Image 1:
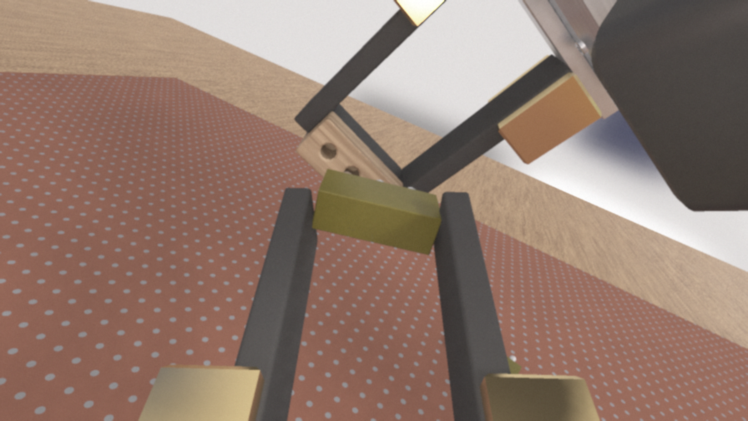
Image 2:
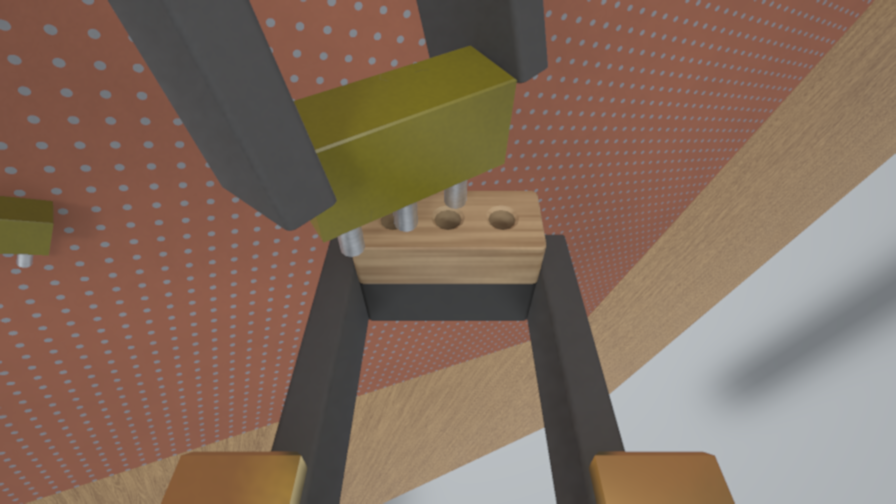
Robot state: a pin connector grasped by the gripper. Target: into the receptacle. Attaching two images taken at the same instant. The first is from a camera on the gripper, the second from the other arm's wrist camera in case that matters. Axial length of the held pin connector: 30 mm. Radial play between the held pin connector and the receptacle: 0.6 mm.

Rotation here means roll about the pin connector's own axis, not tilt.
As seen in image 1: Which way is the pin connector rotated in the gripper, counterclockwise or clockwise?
Clockwise
